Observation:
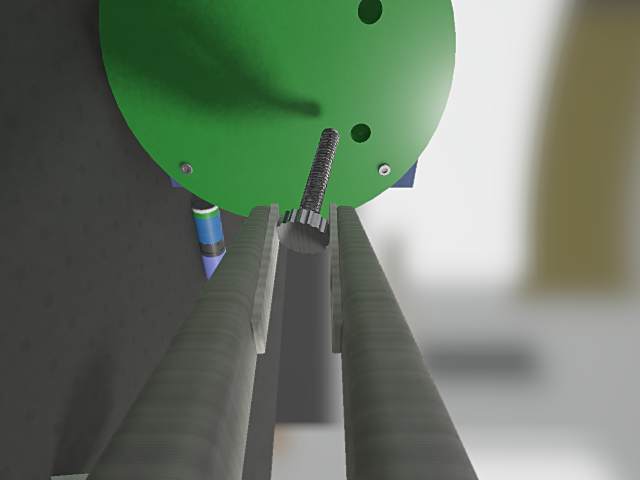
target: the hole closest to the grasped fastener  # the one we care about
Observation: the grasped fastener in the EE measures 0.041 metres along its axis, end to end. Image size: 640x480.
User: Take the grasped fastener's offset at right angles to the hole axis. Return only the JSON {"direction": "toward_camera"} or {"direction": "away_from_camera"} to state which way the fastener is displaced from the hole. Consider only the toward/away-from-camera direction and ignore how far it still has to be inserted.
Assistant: {"direction": "toward_camera"}
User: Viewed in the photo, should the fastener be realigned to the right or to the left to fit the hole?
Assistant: Right
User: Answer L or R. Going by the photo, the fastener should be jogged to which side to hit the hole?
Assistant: R
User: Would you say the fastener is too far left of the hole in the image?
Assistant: Yes
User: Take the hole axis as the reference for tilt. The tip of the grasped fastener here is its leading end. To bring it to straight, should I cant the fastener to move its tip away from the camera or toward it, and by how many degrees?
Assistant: Tip away from the camera, 14°
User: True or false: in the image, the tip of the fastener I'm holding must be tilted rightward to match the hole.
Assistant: False
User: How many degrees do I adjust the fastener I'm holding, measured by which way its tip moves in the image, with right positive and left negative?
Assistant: -14°
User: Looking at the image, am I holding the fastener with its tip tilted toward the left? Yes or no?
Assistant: No
